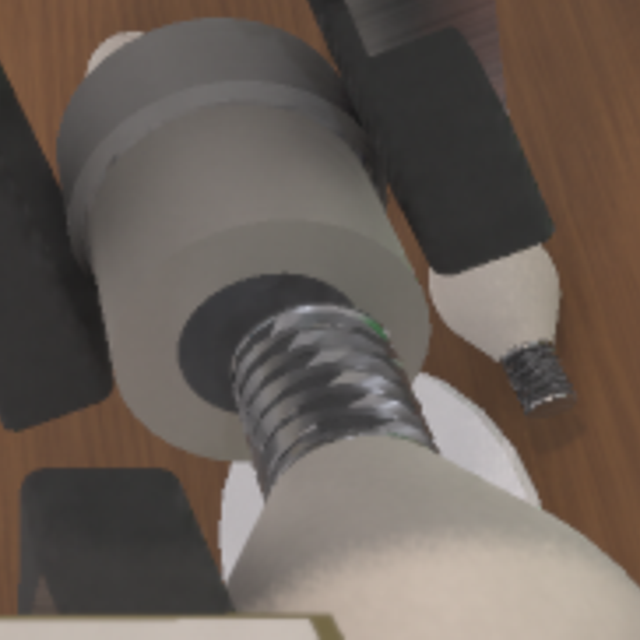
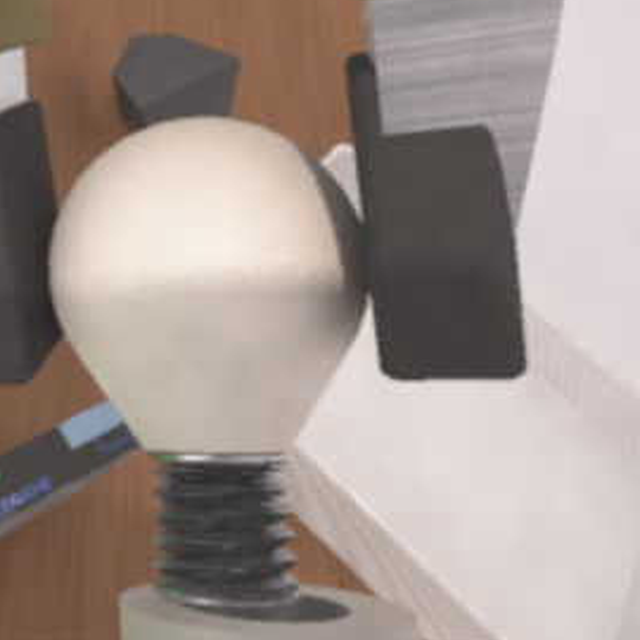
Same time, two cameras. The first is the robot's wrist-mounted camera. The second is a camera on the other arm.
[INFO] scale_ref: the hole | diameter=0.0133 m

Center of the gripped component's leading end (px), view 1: (310, 361)
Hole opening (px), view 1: (270, 346)
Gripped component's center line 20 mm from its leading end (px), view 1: (401, 622)
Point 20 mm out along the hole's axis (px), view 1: (354, 605)
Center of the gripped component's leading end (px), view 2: (225, 596)
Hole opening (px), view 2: (261, 604)
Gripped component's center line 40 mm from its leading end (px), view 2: (192, 138)
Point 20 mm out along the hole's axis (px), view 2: (241, 356)
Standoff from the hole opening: 0.2 mm
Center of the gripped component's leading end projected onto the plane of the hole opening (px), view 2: (226, 598)
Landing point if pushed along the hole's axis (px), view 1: (309, 359)

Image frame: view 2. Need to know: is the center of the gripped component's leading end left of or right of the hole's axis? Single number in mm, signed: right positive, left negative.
-2.8

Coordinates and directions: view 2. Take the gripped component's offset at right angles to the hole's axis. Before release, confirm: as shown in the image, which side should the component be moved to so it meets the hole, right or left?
Right

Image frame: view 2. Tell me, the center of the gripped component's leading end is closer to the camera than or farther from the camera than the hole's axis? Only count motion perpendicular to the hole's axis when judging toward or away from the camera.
Farther

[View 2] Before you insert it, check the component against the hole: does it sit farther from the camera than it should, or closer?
Farther
